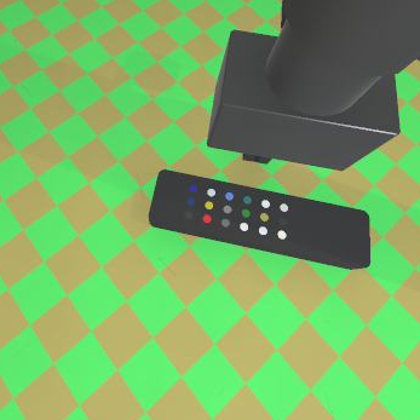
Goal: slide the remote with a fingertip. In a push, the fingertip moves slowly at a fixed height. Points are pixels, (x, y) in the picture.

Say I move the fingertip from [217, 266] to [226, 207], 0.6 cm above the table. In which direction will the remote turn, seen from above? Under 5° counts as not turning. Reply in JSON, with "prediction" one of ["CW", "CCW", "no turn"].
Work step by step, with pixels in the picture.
In the picture, it goes mostly up.
The center of mass is at [256, 218].
The push's line passes left of the center of mass.
Pushing up, left of the center of mass, turns it clockwise.
Answer: {"prediction": "CW"}
